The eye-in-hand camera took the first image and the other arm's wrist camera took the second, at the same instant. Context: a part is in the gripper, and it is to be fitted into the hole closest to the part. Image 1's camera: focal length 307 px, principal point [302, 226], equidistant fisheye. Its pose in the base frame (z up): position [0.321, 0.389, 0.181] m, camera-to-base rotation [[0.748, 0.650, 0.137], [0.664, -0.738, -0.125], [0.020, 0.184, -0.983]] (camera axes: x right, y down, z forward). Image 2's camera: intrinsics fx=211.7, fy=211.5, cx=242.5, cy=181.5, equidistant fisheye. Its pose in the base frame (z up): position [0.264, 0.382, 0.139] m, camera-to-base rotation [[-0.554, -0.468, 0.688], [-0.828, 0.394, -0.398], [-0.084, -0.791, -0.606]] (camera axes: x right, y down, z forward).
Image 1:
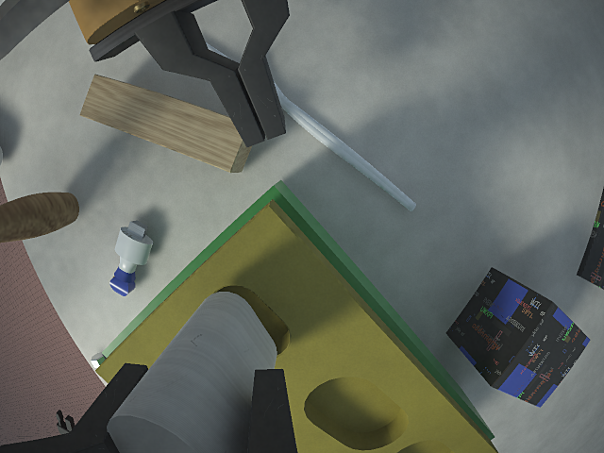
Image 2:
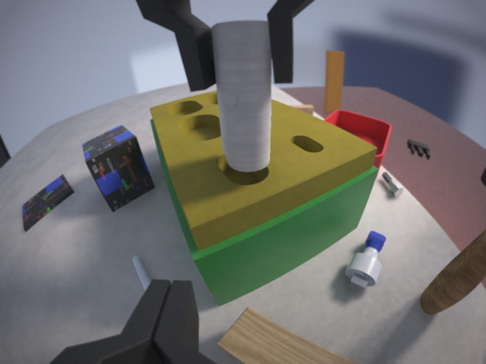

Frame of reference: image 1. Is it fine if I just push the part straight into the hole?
Not yet. Swing the part's tail end 3° right, pivoting on its tip. Twist it 13° counterclockwise, as seen from its tail end. Shift the part 2.8 mm right. Then push it straight in.
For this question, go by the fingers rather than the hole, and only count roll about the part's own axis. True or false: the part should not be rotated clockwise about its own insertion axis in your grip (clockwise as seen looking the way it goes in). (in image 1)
False
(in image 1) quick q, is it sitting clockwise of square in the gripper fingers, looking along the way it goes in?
no
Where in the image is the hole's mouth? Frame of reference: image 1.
[249, 324]
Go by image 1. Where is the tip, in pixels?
[238, 334]
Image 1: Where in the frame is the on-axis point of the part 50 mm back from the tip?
[192, 439]
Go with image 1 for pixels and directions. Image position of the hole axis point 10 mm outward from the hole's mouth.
[245, 338]
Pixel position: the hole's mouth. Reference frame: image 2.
[241, 165]
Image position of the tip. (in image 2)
[244, 151]
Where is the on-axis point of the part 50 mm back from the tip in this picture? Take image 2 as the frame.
[239, 48]
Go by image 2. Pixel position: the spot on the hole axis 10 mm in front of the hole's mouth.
[239, 148]
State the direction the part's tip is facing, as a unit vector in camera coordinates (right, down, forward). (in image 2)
[0.04, 0.78, 0.63]
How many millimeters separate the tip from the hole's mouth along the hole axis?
8.6 mm
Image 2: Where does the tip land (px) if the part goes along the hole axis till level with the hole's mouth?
[245, 166]
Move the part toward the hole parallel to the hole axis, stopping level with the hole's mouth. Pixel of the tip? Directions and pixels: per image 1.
[242, 323]
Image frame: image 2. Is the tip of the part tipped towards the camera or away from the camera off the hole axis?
away
